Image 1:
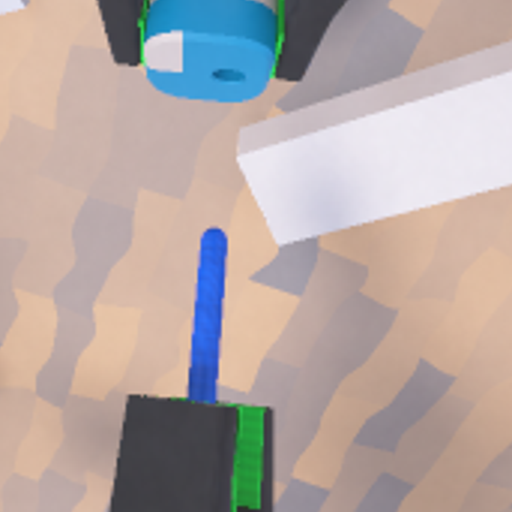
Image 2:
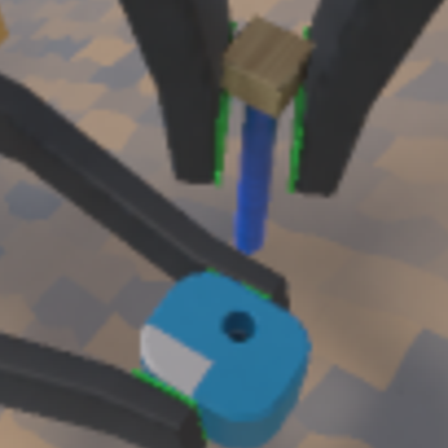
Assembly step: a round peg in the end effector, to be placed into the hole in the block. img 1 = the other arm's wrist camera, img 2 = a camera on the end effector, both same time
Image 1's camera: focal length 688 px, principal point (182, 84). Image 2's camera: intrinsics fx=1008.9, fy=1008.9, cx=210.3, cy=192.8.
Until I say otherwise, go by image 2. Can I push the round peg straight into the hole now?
Yes. It's lined up and straight, so slide it straight in.

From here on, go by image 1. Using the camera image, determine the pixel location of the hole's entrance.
(229, 77)

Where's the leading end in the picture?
(215, 227)

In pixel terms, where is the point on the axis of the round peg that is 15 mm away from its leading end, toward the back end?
(208, 316)

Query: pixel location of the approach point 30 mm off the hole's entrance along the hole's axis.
(216, 232)

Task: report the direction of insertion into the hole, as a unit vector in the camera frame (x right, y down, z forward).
[0.10, -0.92, 0.39]

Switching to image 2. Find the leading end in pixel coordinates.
(248, 246)

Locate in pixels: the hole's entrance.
(239, 325)

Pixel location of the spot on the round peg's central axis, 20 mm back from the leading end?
(255, 176)

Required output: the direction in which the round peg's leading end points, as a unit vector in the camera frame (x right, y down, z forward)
[-0.02, 0.56, 0.83]

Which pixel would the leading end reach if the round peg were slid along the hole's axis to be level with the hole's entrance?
(240, 327)

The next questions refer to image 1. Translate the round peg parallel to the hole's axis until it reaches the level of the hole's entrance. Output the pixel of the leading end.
(227, 77)
